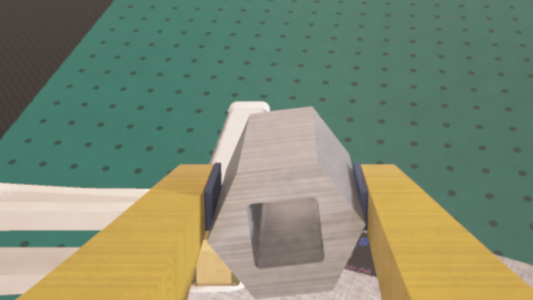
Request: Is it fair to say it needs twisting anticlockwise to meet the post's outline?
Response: No

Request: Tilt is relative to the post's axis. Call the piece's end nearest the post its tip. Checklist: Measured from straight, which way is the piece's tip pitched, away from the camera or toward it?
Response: The tip is pitched 2° toward the camera.

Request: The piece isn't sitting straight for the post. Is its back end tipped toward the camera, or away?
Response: Away

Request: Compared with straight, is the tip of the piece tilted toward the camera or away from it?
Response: The tip is tilted 2° toward the camera.

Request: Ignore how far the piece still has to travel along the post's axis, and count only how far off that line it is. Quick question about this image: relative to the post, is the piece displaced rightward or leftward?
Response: It's displaced rightward.

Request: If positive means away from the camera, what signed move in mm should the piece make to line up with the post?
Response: +31.7 mm

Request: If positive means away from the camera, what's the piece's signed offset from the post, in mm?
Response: -31.7 mm
